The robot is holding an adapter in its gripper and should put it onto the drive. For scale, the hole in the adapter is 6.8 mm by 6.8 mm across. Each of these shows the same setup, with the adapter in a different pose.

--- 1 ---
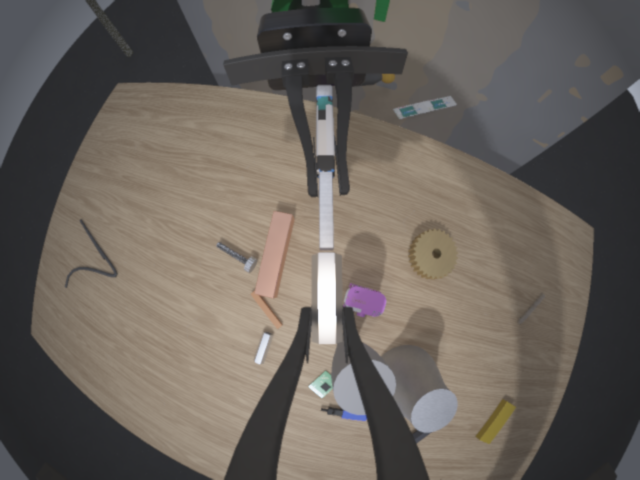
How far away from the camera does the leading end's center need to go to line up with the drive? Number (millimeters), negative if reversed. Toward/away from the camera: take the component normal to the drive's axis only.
0

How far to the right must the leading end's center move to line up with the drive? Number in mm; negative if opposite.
0

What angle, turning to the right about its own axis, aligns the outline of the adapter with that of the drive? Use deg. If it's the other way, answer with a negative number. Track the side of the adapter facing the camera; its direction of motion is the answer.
0

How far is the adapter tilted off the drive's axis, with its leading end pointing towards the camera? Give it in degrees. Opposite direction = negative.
0
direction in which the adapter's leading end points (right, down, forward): [0.00, -0.97, 0.24]

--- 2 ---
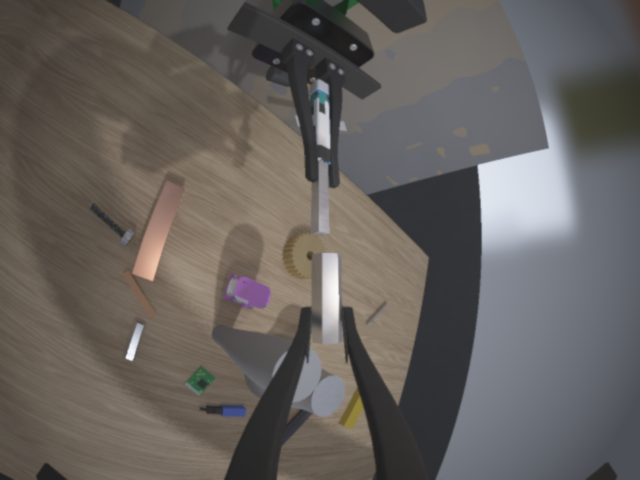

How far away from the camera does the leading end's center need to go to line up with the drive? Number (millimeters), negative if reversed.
+4

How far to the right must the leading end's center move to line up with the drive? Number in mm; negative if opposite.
-3

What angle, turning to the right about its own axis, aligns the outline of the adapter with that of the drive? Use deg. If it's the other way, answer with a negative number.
+28

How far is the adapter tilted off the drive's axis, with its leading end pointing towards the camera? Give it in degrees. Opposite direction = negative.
0
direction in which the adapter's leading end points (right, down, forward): [0.00, -0.97, 0.24]

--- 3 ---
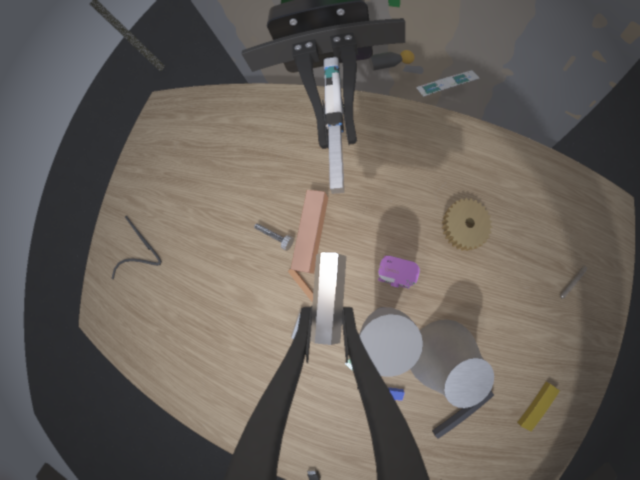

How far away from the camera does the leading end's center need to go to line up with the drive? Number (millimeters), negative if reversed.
+1

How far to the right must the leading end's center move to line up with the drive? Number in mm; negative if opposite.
+3

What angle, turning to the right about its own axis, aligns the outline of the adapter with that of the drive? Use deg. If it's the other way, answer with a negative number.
-3

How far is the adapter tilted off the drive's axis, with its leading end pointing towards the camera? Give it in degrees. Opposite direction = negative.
+2
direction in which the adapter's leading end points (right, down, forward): [0.07, -0.98, 0.20]

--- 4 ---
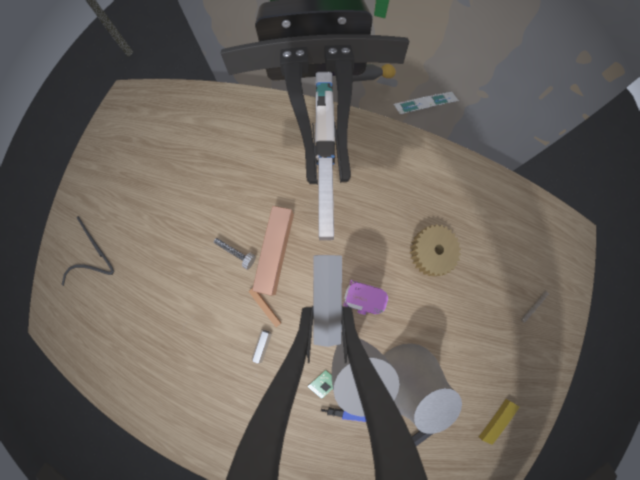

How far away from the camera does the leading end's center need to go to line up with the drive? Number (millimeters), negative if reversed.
-4

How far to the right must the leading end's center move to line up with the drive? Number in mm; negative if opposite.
0

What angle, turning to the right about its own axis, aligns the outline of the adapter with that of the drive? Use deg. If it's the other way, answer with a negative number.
+25

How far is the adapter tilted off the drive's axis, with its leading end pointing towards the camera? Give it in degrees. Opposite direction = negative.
+9
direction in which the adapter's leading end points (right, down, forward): [0.00, -1.00, 0.08]

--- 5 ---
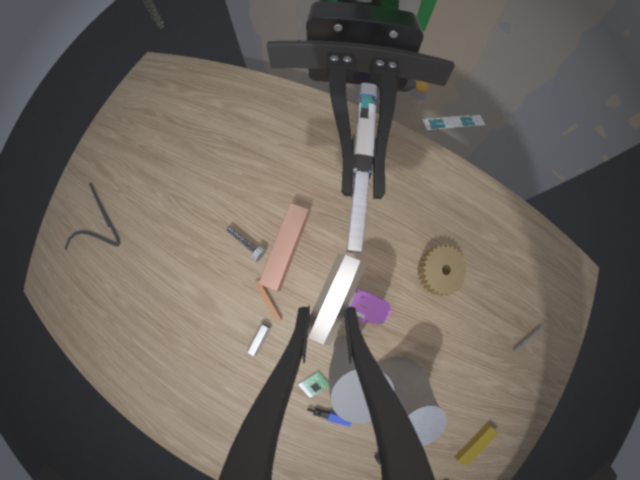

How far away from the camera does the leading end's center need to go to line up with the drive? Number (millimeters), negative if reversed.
-4

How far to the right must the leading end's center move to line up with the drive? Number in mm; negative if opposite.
0

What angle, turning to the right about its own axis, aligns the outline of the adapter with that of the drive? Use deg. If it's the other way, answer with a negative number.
+1
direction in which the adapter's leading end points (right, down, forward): [0.41, -0.89, 0.20]
